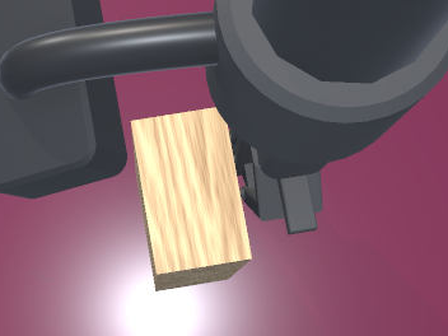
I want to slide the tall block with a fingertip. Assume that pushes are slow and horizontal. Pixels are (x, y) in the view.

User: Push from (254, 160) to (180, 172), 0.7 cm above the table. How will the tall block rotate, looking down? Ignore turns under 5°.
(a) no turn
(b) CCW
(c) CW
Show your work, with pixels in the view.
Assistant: In the view, it goes mostly left.
The center of mass is at (185, 210). Projected to the push's height, it's at (182, 224).
The push's line passes above the center of mass.
Pushing left, above the center of mass, turns it counterclockwise.
Answer: b
